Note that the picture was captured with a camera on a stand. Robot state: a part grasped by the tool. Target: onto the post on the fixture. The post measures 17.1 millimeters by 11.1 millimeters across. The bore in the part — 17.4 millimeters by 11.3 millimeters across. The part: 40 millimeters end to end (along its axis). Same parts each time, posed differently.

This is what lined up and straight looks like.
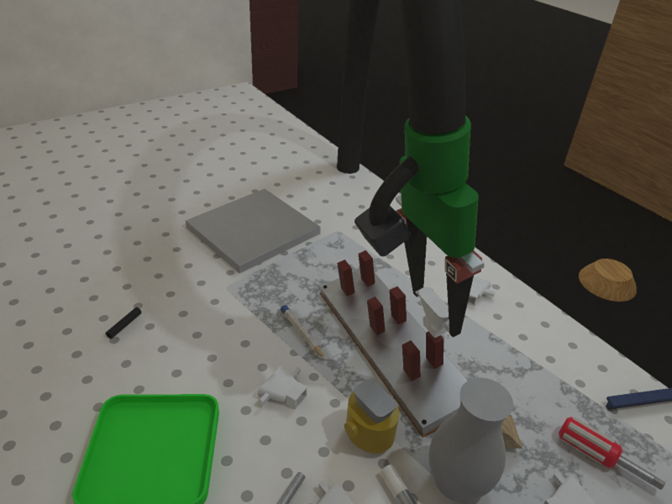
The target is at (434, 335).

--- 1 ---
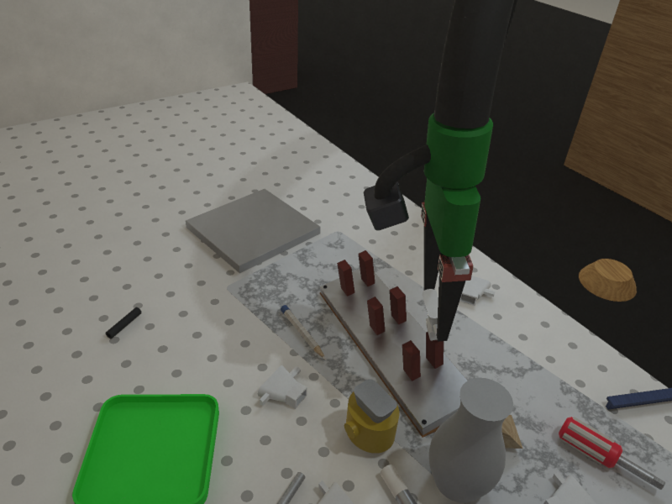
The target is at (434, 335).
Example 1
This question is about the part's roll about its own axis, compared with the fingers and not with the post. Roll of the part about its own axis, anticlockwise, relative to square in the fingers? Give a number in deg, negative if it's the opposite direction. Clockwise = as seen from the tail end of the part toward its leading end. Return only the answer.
0
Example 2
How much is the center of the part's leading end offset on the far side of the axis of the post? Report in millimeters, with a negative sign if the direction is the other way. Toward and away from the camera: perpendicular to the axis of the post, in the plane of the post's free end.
-1.5
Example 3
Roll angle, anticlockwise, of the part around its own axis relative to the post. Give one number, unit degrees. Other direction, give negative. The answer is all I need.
-23
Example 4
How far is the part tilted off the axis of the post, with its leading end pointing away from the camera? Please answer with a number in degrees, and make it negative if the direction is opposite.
-7

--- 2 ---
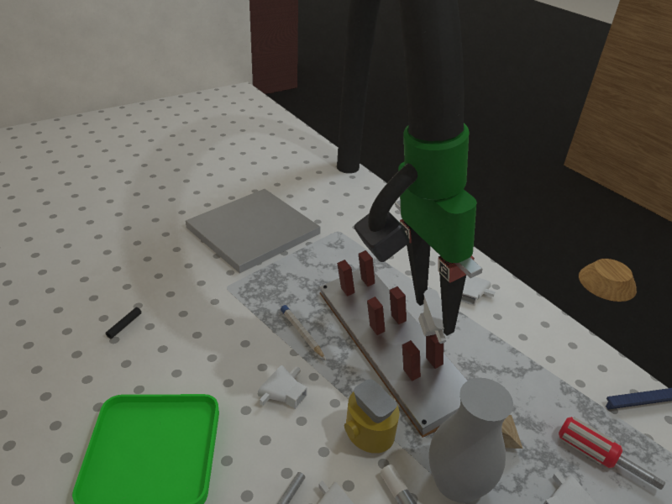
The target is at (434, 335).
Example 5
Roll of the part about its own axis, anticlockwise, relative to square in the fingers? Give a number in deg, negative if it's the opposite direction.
-14
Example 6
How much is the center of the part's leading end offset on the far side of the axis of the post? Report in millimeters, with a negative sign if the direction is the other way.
7.1
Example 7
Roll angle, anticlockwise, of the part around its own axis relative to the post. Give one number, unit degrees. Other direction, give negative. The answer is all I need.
-14
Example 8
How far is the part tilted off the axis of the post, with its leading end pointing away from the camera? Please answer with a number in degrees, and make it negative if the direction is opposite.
14

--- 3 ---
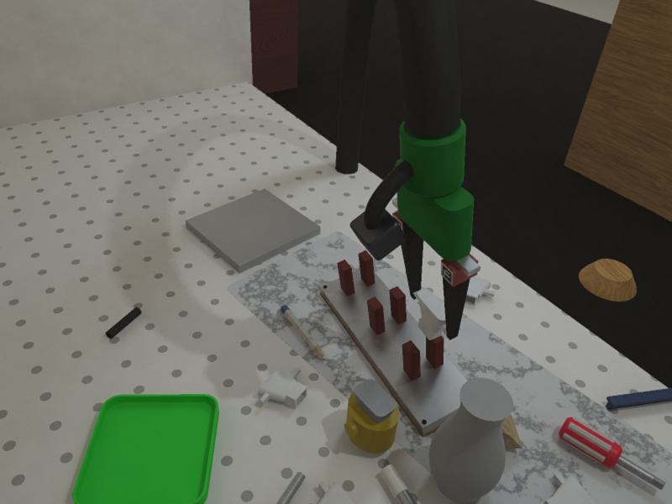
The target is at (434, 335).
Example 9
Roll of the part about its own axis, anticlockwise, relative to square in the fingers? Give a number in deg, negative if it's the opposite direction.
0
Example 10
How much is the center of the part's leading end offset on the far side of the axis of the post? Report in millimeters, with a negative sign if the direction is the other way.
-3.4
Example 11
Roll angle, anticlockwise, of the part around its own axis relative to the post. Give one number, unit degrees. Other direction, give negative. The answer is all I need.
0
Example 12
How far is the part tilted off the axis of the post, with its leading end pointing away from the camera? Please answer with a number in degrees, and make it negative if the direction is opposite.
-1

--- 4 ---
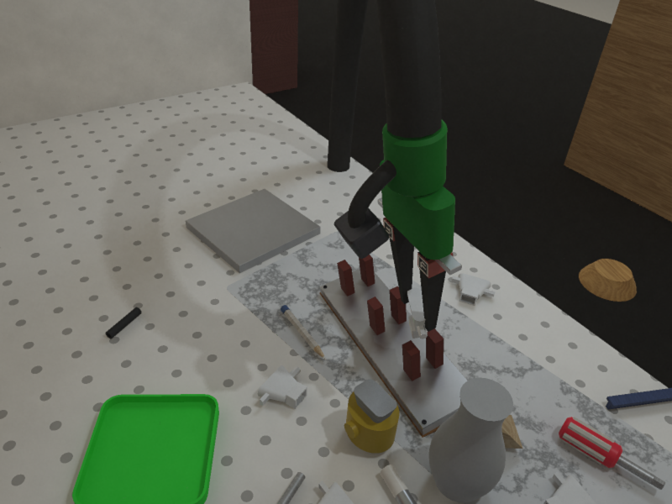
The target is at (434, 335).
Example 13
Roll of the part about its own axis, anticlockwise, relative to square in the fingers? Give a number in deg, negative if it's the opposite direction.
-23
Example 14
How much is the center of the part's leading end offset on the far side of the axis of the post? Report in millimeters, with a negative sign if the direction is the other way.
1.0
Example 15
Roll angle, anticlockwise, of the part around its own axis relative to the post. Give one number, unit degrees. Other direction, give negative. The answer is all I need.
-23
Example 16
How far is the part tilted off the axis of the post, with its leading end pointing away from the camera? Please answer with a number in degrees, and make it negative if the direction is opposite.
0

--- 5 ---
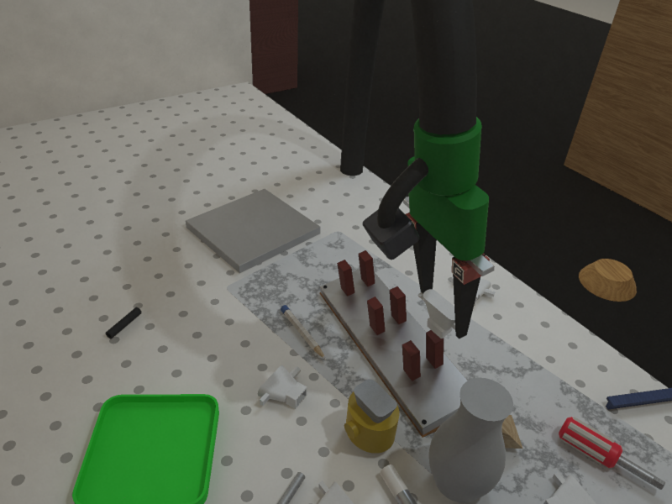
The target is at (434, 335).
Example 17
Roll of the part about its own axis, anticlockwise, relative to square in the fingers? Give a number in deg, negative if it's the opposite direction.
10
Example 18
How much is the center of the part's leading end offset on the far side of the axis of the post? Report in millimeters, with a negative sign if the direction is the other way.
-2.4
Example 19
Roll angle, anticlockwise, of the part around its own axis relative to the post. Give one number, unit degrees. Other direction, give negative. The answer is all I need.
10
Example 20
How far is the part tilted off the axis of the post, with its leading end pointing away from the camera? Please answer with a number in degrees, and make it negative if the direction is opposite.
4

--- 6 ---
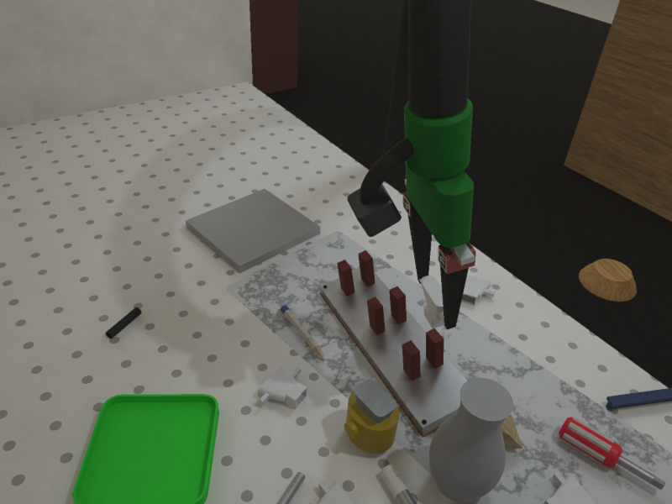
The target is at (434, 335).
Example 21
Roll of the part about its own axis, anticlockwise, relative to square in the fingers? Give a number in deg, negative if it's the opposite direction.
0
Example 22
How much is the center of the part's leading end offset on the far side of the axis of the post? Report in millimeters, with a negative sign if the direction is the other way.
-2.7
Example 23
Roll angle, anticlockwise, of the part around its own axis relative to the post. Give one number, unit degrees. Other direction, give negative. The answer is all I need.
-11
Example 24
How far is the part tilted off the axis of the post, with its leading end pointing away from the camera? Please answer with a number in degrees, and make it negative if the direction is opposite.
-3

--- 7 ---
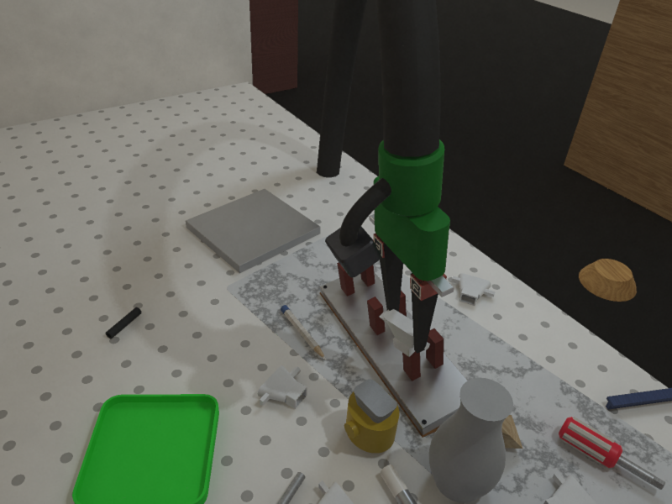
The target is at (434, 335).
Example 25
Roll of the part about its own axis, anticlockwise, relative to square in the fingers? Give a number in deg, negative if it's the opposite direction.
17
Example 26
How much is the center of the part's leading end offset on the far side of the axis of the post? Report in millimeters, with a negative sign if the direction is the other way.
-17.2
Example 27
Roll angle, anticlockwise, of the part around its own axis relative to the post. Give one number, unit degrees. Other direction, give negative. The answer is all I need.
17
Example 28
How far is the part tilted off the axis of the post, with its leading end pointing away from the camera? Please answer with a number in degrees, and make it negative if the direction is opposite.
1
